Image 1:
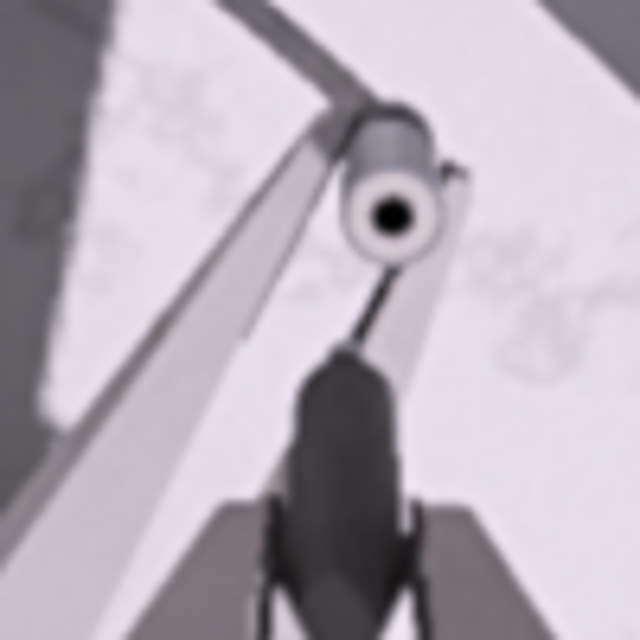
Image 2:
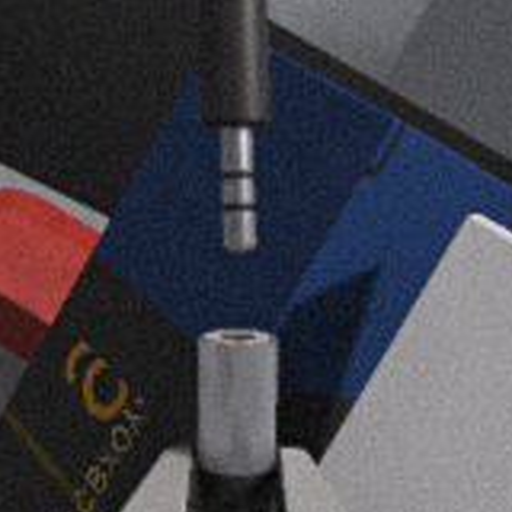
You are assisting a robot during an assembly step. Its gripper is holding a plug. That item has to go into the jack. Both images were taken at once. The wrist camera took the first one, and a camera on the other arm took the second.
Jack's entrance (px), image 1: (392, 216)
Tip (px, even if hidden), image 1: (345, 358)
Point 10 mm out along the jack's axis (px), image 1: (394, 253)
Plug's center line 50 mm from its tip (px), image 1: (343, 588)
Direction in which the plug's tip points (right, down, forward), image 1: [0.01, -0.04, 1.00]
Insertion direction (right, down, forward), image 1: [0.01, -0.15, 0.99]
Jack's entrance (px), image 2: (237, 337)
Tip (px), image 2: (239, 250)
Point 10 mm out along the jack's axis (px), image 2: (239, 253)
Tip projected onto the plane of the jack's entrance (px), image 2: (238, 354)
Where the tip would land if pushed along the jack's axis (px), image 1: (346, 309)
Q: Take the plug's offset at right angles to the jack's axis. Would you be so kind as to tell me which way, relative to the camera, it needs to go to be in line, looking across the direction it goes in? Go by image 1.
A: Toward the camera
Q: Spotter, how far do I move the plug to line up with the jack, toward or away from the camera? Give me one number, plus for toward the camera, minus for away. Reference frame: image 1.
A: +8.5 mm
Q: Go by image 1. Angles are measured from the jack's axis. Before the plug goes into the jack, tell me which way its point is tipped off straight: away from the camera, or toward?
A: Away
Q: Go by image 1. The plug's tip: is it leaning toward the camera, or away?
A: away
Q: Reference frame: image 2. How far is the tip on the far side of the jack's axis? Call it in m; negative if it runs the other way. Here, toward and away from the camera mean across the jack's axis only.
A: -0.0095
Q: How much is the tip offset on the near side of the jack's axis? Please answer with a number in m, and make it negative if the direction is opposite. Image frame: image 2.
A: 0.0095
